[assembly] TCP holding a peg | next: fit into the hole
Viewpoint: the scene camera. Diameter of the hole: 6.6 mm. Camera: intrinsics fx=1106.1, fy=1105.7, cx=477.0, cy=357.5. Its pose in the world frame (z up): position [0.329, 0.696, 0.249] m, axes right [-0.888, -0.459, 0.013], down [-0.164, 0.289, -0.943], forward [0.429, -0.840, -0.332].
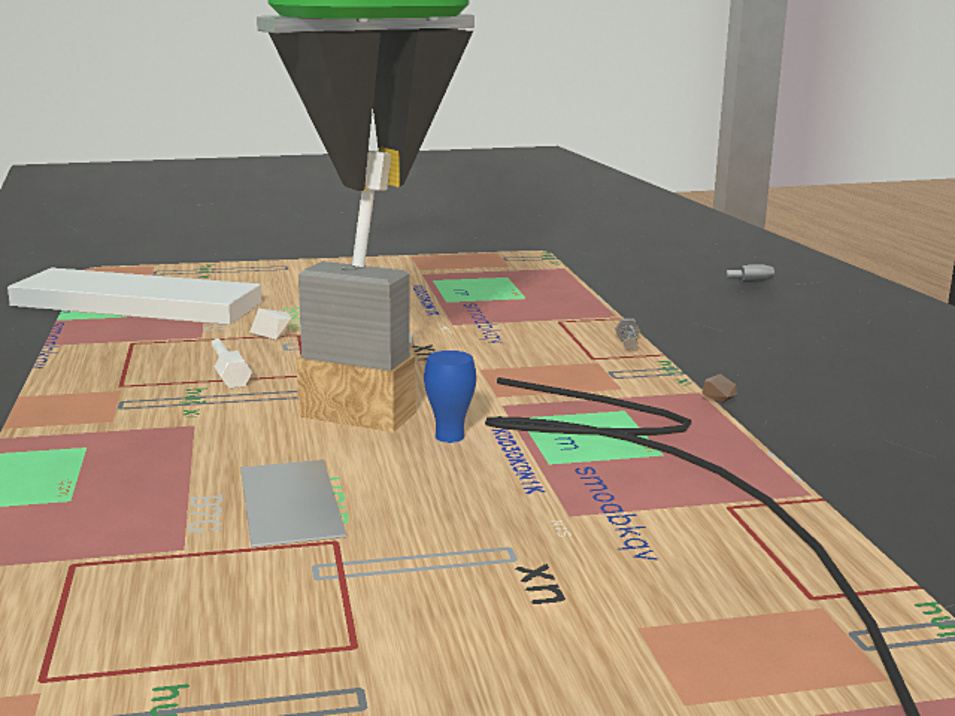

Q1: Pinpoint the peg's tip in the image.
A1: [358, 265]
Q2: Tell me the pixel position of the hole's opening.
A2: [349, 268]
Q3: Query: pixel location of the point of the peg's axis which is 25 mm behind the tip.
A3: [365, 211]
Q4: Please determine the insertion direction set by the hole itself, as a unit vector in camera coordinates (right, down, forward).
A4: [-0.01, 0.94, 0.33]
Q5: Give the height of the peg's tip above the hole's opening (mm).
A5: 0.7
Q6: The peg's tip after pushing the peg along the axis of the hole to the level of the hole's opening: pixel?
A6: [358, 267]
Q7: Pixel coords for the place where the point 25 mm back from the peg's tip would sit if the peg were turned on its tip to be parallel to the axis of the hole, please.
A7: [356, 211]
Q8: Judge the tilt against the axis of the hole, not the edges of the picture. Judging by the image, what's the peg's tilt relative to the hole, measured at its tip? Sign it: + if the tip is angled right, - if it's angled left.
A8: -9°
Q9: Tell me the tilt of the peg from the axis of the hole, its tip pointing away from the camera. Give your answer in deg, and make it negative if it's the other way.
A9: -7
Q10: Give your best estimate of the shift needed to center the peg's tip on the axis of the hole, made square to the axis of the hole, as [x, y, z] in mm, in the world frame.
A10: [1.6, 4.8, 0.0]
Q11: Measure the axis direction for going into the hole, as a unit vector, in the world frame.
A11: [0.00, 0.00, -1.00]
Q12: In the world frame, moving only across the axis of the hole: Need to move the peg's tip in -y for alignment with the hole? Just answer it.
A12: no
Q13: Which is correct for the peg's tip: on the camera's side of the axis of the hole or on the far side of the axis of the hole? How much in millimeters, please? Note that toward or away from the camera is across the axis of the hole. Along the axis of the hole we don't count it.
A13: Can't tell exactly from this view: probably between 6.0 mm to the camera's side and 6.0 mm to the far side. I'd look again from closer, or from another side.
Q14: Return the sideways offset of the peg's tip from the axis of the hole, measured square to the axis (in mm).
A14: 5.0
